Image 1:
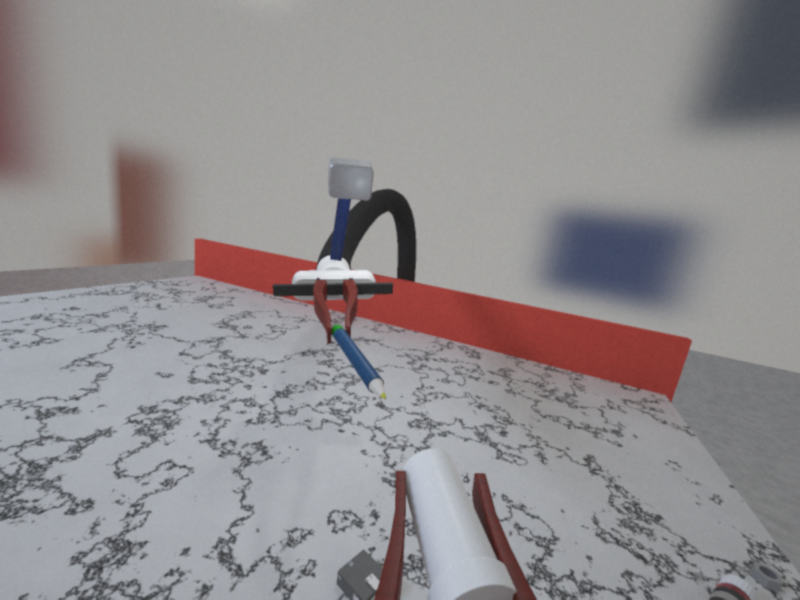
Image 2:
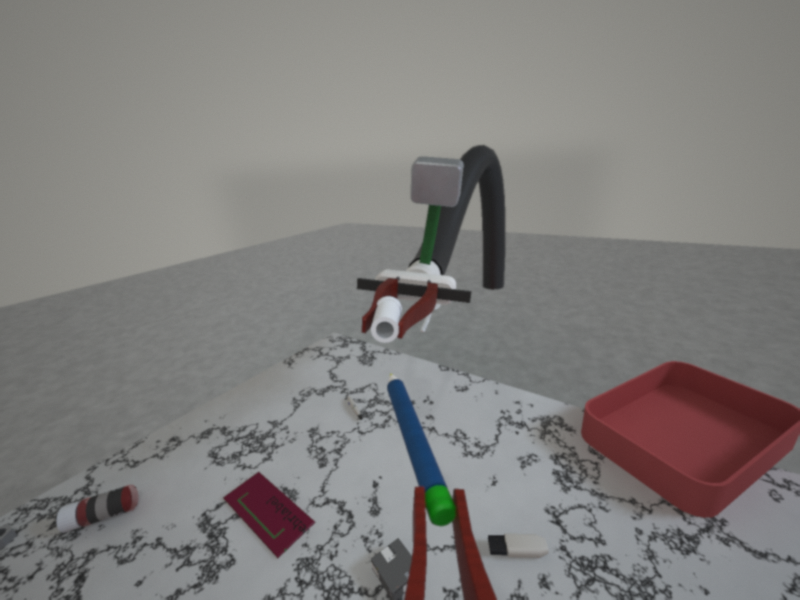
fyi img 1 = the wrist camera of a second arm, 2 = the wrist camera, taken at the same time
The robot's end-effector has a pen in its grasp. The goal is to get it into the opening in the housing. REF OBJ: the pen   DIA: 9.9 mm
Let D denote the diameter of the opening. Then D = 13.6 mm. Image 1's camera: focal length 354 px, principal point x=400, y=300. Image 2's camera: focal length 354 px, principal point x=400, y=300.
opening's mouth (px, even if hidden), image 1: x=428, y=470
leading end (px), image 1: x=385, y=398
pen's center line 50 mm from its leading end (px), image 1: x=356, y=357
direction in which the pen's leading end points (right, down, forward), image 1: [0.42, 0.30, -0.86]
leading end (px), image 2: x=390, y=374
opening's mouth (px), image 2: x=384, y=330
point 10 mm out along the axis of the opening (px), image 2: x=383, y=335
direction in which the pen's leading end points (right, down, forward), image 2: [-0.21, -0.30, 0.93]
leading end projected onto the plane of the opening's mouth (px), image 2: x=394, y=337
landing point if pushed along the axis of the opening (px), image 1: x=408, y=483

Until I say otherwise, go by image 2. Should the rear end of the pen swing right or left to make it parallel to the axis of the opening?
left

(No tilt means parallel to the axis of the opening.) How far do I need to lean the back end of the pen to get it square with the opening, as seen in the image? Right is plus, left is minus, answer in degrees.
-14°

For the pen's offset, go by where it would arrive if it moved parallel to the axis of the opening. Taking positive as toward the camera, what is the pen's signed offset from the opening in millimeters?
-5 mm

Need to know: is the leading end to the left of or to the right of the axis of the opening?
right

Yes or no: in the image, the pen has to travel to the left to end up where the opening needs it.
Yes

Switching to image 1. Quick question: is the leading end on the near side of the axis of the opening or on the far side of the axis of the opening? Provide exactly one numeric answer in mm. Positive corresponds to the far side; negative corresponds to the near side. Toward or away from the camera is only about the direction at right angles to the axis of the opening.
3

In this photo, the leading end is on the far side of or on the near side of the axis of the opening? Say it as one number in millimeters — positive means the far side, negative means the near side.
3

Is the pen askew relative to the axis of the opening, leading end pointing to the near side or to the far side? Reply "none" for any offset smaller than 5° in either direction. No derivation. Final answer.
none
